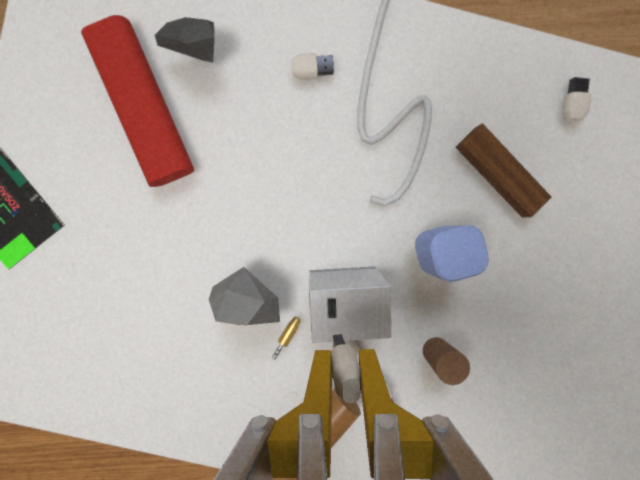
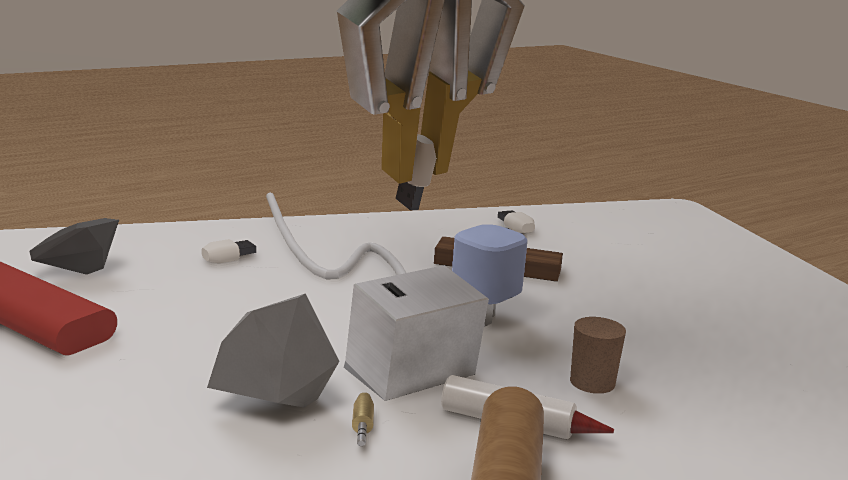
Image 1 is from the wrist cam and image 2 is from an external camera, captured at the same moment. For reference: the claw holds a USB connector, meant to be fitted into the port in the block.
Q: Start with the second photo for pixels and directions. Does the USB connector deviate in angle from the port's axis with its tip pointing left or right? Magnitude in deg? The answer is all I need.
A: Left, 6°
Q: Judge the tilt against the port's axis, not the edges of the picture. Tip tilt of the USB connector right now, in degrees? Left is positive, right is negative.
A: +6°
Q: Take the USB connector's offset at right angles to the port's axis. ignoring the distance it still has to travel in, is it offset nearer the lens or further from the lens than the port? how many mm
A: nearer the lens, 1 mm
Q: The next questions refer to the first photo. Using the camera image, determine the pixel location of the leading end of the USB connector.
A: (337, 345)
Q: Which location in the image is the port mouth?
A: (332, 308)
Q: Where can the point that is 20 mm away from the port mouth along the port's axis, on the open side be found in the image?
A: (334, 322)
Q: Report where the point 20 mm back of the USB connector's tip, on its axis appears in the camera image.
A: (346, 373)
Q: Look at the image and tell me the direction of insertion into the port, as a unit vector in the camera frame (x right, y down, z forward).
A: [-0.02, -0.15, 0.99]
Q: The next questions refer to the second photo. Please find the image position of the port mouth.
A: (394, 289)
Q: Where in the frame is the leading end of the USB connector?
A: (406, 204)
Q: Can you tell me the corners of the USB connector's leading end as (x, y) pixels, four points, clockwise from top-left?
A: (394, 198), (403, 198), (418, 210), (410, 211)
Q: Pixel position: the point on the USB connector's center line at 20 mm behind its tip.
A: (417, 161)
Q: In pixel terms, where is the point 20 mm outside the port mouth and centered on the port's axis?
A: (399, 250)
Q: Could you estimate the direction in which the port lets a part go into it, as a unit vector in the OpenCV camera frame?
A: [-0.13, 0.89, 0.43]
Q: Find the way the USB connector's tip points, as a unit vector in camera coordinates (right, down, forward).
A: [-0.22, 0.88, 0.41]
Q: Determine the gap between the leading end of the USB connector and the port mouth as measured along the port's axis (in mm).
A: 42 mm
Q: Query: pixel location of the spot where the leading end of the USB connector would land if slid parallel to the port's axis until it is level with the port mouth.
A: (395, 291)
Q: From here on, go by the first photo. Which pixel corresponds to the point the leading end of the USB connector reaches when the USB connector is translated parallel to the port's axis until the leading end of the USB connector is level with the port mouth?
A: (332, 310)
